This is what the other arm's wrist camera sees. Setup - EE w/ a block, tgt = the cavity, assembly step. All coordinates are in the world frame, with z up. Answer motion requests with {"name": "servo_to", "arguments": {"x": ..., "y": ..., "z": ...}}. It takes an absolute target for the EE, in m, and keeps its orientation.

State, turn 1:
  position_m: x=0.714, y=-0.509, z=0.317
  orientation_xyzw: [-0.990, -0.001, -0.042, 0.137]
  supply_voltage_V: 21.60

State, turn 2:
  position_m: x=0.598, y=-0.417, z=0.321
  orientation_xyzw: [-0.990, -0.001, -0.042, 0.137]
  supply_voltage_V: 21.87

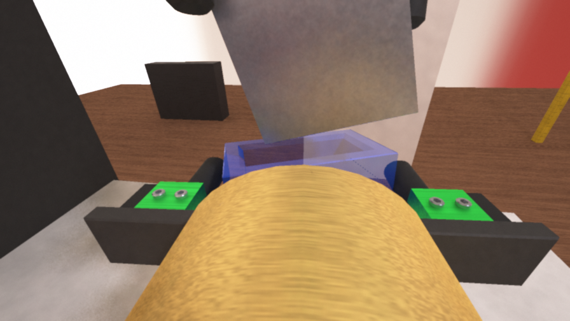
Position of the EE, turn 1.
x=0.714, y=-0.509, z=0.317

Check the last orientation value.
[-0.990, -0.001, -0.042, 0.137]

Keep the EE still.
{"name": "servo_to", "arguments": {"x": 0.598, "y": -0.417, "z": 0.321}}
